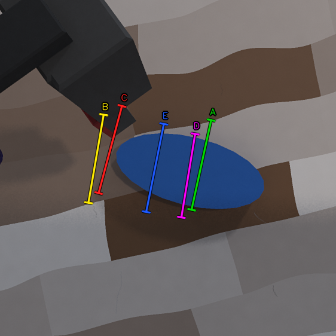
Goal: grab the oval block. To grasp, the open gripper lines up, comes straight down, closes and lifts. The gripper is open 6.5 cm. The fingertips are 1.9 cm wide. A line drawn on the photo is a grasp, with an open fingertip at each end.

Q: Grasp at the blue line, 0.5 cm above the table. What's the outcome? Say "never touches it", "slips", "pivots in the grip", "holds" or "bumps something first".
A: holds
